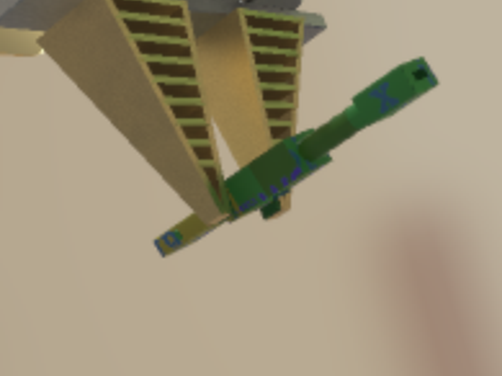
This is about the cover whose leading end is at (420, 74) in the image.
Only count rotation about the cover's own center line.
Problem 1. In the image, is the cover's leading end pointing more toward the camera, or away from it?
toward
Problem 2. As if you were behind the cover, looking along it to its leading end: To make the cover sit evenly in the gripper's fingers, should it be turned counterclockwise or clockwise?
counterclockwise
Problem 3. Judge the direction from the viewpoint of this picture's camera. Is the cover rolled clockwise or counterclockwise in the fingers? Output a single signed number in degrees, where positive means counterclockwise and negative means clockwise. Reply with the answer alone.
17
